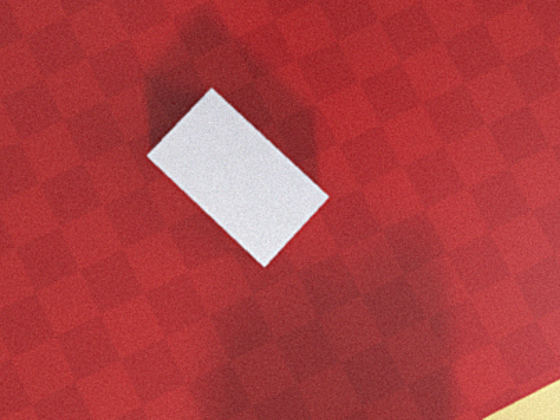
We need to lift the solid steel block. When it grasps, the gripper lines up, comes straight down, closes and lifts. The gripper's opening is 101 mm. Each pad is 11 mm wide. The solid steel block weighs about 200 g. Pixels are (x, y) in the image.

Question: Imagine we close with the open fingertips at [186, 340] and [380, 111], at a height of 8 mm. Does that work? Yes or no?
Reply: Yes
